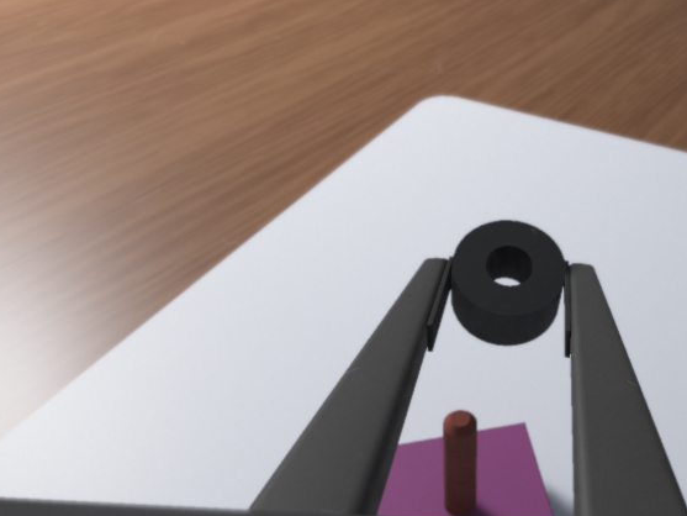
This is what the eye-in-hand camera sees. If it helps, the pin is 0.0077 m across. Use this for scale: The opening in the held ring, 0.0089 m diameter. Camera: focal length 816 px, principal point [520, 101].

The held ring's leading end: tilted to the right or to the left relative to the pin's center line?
left
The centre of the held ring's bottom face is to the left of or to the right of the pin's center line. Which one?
right
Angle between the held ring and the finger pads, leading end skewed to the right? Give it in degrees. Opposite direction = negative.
-5.1
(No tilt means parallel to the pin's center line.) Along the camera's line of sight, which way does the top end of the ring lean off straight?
Toward the camera
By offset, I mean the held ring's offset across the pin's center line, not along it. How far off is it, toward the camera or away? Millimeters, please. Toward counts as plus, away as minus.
+4 mm
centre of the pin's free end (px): [460, 418]
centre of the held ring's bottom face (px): [505, 297]
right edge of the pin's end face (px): [470, 418]
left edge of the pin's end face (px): [450, 418]
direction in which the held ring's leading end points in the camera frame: [-0.08, 0.72, 0.69]
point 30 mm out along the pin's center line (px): [460, 314]
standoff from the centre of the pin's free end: 38 mm
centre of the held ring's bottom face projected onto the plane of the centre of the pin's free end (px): [500, 433]
